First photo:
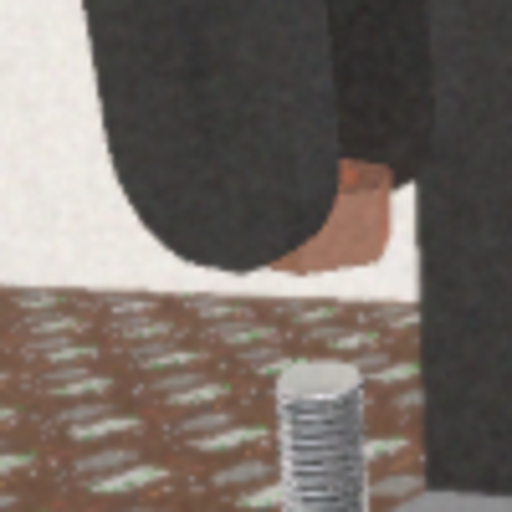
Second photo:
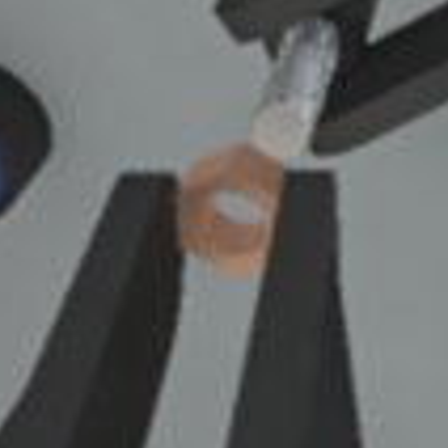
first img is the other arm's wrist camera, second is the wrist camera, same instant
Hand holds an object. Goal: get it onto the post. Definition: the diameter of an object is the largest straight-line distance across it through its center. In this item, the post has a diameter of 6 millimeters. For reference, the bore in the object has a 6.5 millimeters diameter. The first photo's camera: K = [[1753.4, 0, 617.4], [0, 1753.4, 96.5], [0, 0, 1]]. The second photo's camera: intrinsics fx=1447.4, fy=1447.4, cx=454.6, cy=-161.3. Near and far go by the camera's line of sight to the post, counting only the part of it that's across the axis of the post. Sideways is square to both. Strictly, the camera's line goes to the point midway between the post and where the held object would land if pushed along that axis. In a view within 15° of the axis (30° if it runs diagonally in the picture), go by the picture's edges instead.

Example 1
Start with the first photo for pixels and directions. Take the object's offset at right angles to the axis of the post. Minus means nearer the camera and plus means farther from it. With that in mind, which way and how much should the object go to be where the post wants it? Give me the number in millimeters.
-1.9 mm
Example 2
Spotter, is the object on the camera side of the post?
No
